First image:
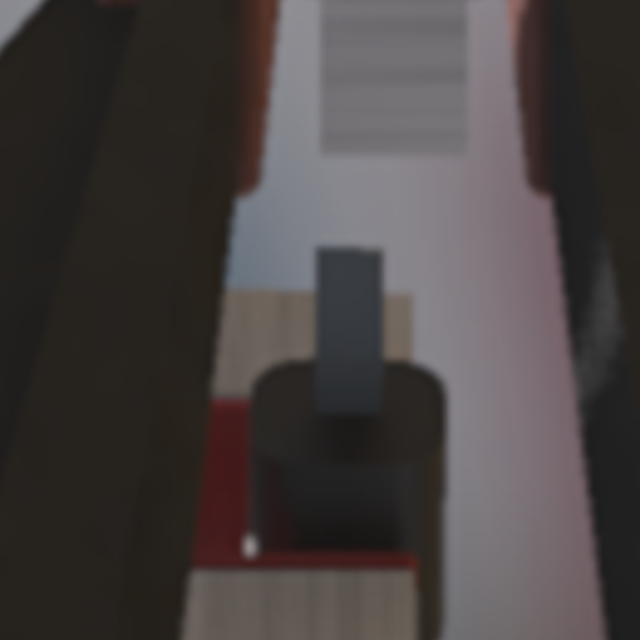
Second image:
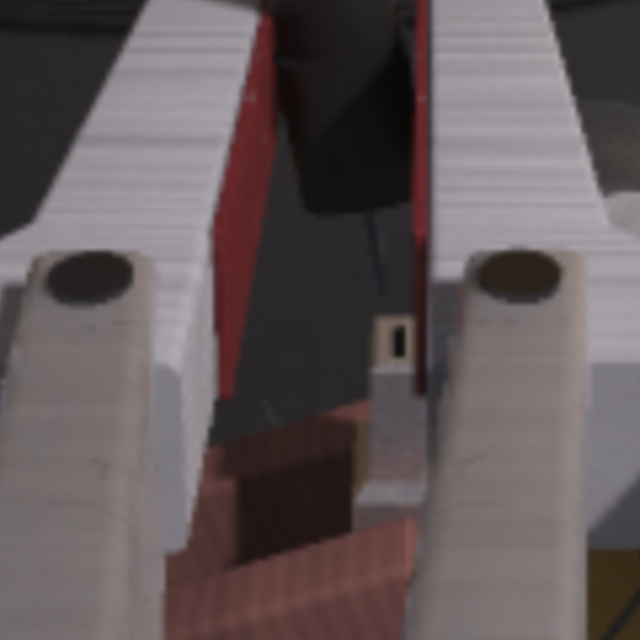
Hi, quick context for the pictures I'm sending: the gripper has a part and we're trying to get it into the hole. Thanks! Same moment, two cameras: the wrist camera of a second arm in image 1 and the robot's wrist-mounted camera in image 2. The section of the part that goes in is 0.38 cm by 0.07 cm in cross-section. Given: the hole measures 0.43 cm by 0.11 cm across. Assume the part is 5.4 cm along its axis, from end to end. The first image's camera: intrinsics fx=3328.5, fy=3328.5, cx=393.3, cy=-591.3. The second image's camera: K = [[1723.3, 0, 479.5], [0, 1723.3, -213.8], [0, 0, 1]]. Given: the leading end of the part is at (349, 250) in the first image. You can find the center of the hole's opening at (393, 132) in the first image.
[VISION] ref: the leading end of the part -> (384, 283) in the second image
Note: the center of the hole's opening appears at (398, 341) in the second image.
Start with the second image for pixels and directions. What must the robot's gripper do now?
Tilt the part's tail end 9° to the right, pivoting on its tip. Shift the part 1.2 mm to the right and 2.4 mm further from the camera. Then slide it straight in.
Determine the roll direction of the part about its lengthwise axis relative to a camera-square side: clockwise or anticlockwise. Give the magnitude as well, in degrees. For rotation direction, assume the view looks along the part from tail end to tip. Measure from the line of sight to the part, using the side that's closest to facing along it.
Hard to tell from this view: somewhere between 20° clockwise and 27° anticlockwise. A closer look or another angle would help.
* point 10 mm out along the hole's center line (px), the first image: (393, 276)
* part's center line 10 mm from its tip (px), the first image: (348, 408)
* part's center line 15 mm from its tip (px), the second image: (354, 121)
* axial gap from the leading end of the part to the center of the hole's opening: 7.2 mm
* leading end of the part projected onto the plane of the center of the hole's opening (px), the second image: (384, 358)
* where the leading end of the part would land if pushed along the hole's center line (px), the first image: (348, 145)
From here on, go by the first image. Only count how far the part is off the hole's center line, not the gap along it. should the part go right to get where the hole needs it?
yes
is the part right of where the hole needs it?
no
